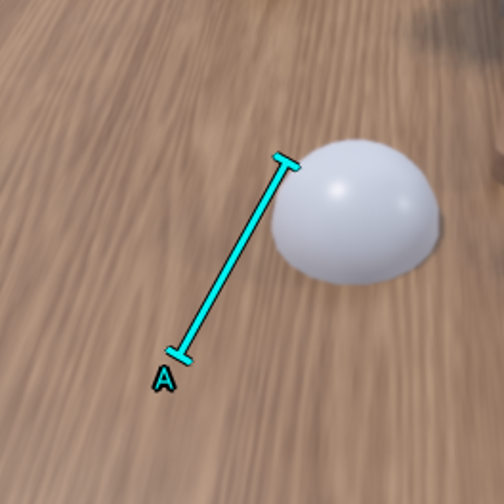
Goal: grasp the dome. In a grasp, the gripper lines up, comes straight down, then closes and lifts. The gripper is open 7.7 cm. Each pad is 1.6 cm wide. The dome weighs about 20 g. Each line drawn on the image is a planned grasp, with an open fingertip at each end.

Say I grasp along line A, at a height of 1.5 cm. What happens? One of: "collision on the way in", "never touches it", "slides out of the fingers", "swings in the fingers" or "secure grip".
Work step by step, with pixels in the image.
Open fingertips: (179, 355) and (286, 161)
Way in: a finger hits the dome at (314, 152).
Answer: collision on the way in
